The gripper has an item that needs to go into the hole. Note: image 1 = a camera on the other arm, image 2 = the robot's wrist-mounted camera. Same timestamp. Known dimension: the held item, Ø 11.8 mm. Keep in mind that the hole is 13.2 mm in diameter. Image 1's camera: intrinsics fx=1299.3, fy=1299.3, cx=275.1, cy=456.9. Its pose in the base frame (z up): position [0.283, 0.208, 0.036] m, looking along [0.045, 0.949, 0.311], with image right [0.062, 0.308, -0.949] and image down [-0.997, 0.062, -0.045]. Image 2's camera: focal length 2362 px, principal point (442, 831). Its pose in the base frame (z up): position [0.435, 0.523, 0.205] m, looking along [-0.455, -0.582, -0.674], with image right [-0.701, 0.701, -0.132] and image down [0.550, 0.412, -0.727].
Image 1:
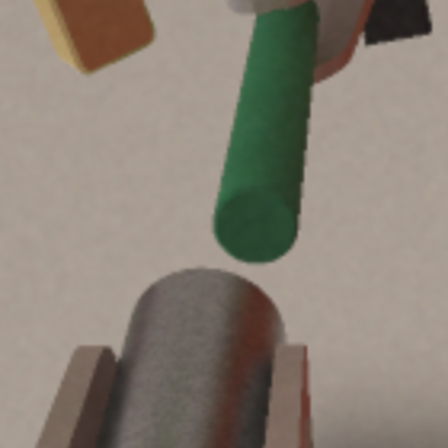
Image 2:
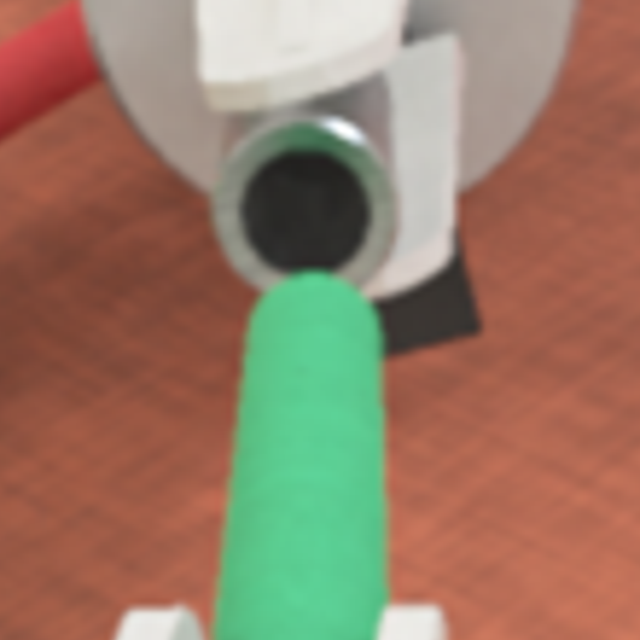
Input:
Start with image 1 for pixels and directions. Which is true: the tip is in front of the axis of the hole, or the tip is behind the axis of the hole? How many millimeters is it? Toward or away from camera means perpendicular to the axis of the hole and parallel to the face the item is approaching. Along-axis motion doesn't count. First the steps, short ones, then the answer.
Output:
Image 1: tip at (255, 227), hole at (207, 335)
Image 2: tip at (314, 336), hole at (305, 214)
Let g be the gap along the axis, d the offset away from image 1's camera, and s the offset to the right in image 1
s ≈ 3.8 mm
In image 1 it looks 15.5 mm out along the axis: 0.54 g - 0.84 d + 0.02 s = 15.5
In image 2 it looks 1.4 mm across the axis (right is positive): 0.86 d + 0.52 s = 1.4
Solving: g = 27.5 mm, d = -0.7 mm
Final answer: In front, 0.7 mm
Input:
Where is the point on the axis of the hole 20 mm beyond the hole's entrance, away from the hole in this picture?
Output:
(222, 254)
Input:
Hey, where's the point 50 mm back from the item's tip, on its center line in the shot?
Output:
(277, 87)
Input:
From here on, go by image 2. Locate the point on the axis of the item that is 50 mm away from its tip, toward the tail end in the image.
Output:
(304, 559)
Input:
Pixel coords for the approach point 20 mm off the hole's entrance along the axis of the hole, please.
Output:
(302, 271)
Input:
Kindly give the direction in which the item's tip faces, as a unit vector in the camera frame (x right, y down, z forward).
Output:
[-0.03, -0.50, 0.87]
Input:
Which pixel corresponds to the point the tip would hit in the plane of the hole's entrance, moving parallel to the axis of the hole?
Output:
(317, 250)
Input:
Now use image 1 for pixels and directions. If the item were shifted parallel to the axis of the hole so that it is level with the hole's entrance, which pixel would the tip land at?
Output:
(239, 336)
